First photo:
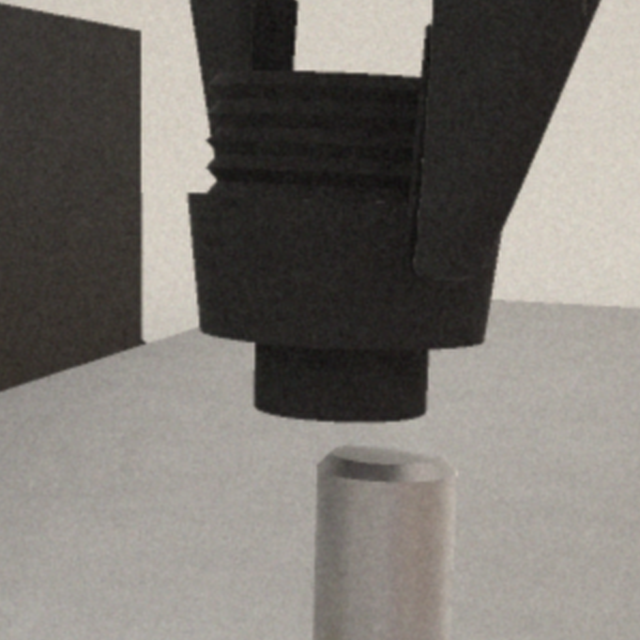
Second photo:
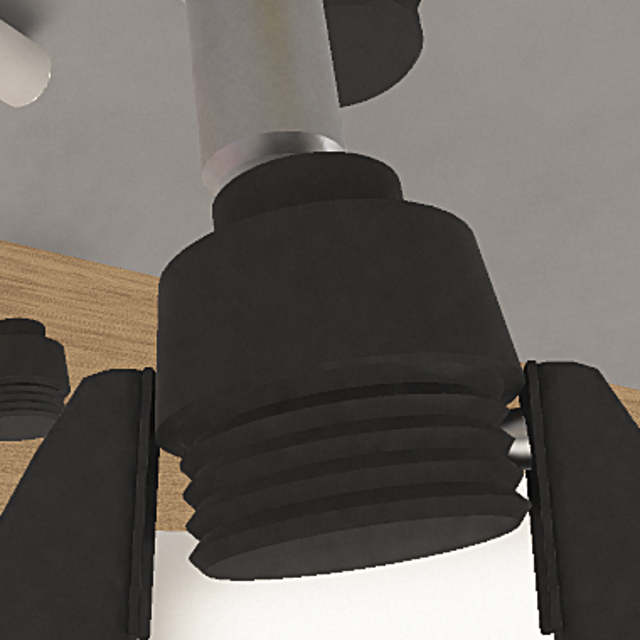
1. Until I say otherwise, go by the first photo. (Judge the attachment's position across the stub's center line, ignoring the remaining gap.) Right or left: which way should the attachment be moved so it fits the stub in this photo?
right
